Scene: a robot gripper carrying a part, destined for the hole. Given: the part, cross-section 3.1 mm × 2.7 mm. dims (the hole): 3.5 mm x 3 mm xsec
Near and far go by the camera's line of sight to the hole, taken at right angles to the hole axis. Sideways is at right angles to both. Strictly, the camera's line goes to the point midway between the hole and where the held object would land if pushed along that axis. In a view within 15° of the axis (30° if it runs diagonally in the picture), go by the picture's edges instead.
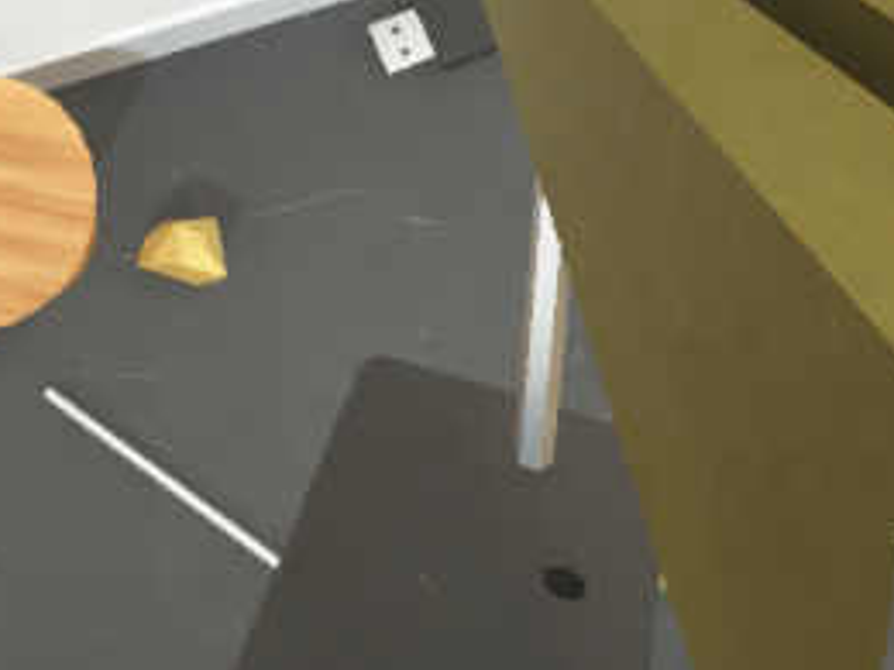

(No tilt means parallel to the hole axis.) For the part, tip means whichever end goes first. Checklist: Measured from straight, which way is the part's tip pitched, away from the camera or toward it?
The tip is pitched 2.2° away from the camera.
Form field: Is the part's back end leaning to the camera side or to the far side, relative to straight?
The back end leans 2.2° to the camera side.
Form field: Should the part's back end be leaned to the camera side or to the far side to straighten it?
The back end should be leaned 2.2° to the far side.
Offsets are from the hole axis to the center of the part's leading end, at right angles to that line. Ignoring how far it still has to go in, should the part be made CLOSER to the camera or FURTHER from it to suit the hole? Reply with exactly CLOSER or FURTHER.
CLOSER
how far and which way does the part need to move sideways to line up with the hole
3.2 mm right
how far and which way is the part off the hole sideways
3.2 mm left
